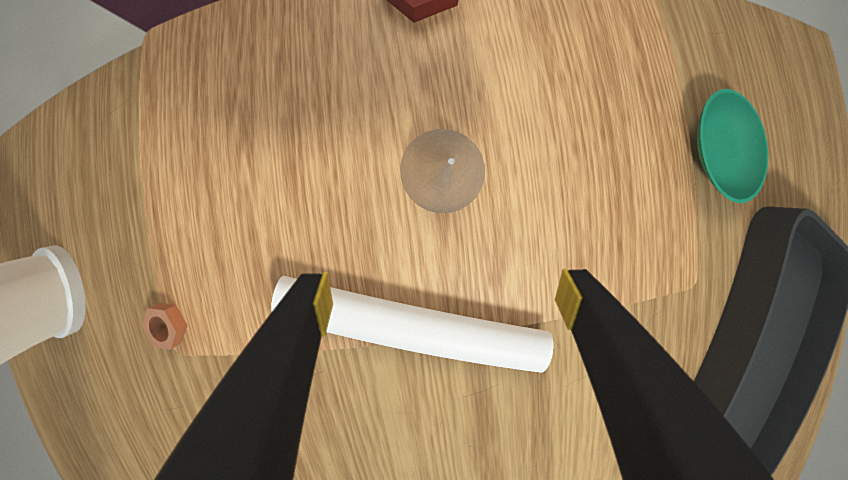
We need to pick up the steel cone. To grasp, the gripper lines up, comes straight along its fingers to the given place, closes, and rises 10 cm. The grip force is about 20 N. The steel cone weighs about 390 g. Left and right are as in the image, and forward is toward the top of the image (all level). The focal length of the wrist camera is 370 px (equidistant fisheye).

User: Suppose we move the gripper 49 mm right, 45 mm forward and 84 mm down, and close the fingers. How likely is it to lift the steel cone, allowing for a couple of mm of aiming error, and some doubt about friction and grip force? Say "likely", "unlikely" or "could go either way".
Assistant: unlikely

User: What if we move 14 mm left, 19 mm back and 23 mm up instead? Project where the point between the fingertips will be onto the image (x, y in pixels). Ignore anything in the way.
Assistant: (404, 368)

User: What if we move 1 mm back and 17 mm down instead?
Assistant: (443, 279)

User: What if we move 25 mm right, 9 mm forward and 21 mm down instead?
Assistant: (504, 253)

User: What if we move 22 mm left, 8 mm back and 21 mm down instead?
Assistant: (387, 295)

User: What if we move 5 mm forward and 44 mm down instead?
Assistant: (439, 255)

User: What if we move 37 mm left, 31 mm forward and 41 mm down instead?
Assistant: (358, 198)

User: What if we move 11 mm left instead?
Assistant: (416, 287)

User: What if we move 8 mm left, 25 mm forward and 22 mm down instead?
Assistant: (422, 212)
